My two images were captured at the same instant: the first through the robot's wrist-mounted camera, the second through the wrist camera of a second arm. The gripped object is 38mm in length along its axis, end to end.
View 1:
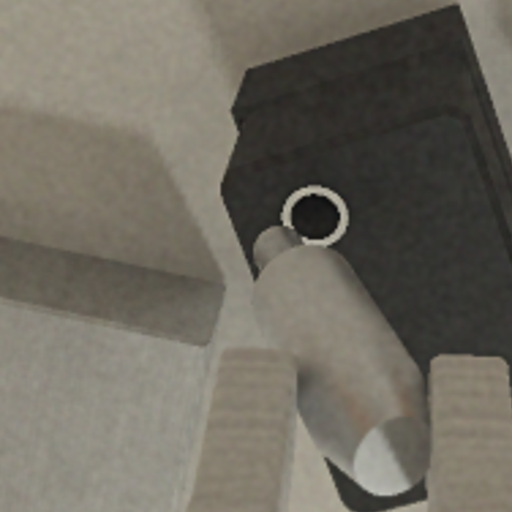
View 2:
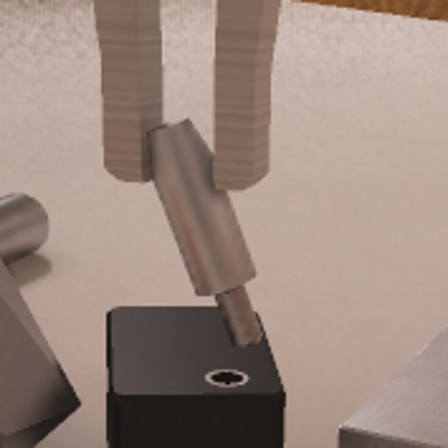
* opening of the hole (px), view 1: (315, 216)
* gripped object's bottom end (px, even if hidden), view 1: (275, 245)
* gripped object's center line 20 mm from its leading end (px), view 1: (329, 340)
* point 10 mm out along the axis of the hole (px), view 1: (307, 260)
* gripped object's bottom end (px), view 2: (248, 343)
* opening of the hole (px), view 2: (227, 378)
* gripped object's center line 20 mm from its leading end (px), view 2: (207, 232)
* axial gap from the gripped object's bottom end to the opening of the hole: 7 mm
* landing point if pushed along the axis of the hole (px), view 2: (248, 380)
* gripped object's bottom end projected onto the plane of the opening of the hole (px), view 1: (282, 216)
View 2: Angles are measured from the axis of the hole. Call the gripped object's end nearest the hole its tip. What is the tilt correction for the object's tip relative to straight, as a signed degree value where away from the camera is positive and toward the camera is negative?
+4°
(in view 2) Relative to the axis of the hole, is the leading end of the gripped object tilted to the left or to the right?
right
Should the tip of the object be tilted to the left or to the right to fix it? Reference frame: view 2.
The tip should be tilted to the left.
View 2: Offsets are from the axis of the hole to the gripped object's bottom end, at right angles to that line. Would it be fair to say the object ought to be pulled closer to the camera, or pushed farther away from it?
pushed
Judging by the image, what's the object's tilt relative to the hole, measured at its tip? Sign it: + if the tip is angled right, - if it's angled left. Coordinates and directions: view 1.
-21°
